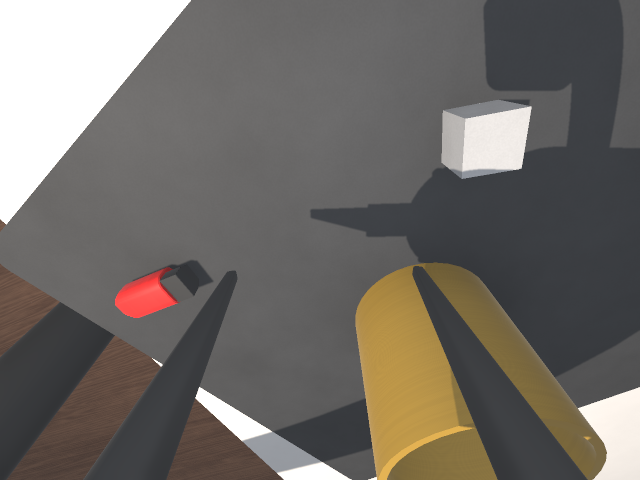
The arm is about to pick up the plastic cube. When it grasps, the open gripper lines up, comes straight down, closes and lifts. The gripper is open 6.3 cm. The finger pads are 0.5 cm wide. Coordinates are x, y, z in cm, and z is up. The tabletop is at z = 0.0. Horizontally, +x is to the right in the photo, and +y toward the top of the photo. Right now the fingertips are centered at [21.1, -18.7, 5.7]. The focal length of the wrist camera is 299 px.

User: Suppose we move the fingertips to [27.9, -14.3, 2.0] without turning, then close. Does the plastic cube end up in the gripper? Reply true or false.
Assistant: true

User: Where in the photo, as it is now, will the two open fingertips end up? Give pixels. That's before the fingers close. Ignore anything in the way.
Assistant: [416, 127] and [579, 122]

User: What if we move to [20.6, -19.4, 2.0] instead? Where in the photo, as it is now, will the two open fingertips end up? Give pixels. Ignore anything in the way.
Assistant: [246, 240] and [379, 237]

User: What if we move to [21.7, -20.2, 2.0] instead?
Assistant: [270, 254] and [399, 250]

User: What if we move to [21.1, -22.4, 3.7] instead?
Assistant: [257, 310] and [389, 307]

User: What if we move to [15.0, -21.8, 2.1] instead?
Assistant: [142, 281] and [264, 278]

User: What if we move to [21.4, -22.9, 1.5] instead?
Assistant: [269, 290] and [384, 287]

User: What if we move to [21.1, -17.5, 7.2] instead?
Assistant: [219, 273] and [432, 267]

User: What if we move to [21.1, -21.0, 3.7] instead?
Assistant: [253, 289] and [393, 285]
